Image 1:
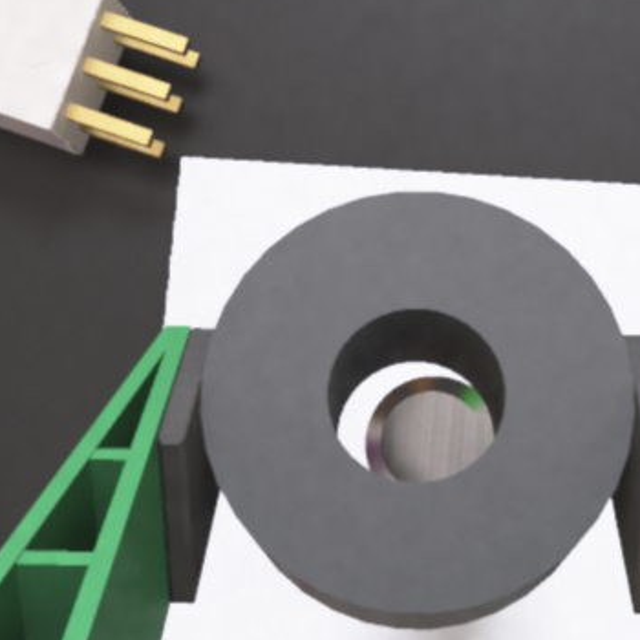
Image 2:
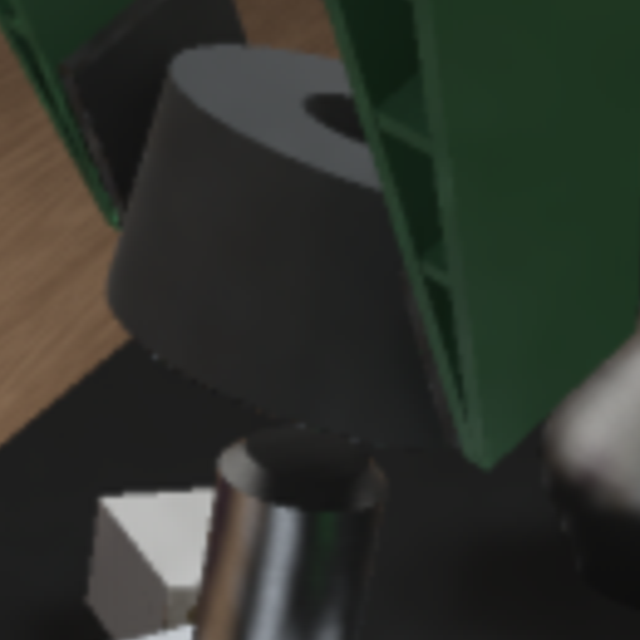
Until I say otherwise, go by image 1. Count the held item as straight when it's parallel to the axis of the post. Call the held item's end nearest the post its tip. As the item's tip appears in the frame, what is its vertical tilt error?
Tip tilted down
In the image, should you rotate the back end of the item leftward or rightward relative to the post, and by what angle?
Leftward, 5°
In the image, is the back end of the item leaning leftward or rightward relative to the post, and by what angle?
Rightward, 5°
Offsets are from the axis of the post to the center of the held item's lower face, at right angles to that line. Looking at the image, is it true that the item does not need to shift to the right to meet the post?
No
